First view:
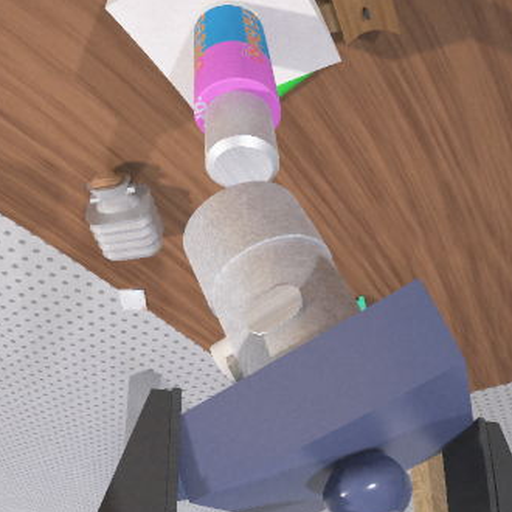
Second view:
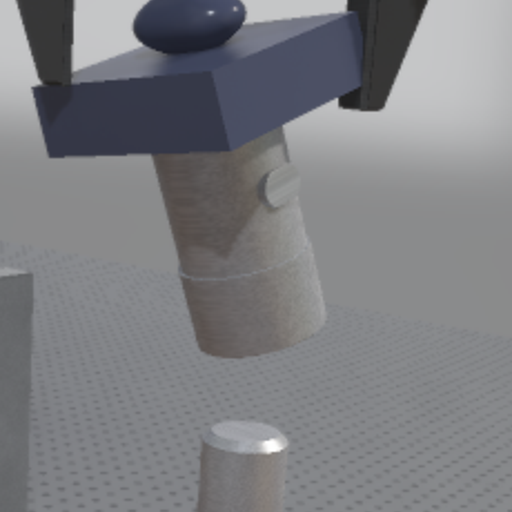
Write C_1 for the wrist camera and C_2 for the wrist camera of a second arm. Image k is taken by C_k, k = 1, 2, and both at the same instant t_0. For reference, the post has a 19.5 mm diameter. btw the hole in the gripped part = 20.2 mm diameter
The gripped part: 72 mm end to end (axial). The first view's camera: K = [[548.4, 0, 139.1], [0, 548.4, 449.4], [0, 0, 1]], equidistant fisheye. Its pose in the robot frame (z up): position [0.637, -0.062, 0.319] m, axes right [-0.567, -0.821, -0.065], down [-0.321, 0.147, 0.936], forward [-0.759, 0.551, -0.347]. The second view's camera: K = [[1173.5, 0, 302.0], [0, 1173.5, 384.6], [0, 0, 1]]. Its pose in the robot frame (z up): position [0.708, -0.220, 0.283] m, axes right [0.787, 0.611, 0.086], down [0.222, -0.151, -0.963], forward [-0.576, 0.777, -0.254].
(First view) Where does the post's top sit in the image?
(243, 168)
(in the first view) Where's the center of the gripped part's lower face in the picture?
(241, 228)
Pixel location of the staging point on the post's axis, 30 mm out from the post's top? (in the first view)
(249, 252)
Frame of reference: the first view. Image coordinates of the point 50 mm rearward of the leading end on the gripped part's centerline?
(335, 411)
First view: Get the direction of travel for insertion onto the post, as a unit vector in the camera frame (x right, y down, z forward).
[0.06, -0.94, 0.35]
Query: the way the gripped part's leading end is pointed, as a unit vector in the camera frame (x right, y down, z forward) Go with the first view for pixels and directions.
[-0.26, -0.88, 0.40]
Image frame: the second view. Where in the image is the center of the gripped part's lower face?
(262, 330)
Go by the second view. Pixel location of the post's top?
(246, 431)
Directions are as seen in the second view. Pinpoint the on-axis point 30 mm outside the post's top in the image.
(256, 300)
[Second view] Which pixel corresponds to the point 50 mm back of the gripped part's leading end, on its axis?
(208, 104)
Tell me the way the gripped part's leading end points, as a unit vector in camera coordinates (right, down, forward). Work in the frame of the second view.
[0.20, 0.89, 0.41]
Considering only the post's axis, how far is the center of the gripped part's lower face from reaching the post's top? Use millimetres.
23.5 mm
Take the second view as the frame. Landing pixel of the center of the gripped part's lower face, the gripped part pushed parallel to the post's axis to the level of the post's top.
(253, 432)
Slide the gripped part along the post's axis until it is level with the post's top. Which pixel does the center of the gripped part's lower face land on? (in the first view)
(237, 165)
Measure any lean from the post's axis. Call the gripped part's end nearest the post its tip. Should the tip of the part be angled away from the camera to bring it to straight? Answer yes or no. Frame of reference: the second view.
no
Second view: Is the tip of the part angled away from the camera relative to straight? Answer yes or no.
yes
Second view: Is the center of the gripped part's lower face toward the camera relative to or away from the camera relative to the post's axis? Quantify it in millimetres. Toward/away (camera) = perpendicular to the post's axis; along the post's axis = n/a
Toward, 0.6 mm
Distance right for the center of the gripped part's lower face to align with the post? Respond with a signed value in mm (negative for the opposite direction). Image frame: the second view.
-1.8
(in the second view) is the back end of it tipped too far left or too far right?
left
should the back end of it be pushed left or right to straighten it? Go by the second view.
right
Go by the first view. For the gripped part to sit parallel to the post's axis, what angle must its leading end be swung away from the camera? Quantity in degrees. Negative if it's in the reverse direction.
-1
